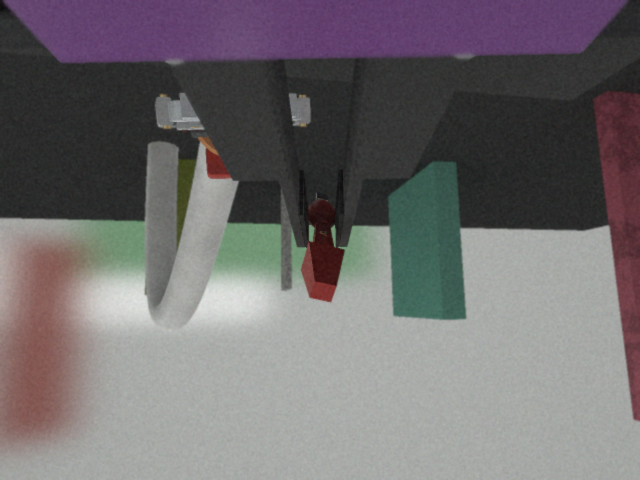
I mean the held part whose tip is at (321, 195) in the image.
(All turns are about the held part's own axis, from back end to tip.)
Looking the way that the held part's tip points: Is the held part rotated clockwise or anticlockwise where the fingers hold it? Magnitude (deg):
clockwise, 16°
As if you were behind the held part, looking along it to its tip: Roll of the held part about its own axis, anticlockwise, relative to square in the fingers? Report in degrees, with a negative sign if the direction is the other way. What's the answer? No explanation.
-16
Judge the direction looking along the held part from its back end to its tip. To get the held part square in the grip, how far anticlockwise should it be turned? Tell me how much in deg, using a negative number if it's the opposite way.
16
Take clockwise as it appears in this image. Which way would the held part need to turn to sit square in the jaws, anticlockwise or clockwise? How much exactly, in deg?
anticlockwise, 16°
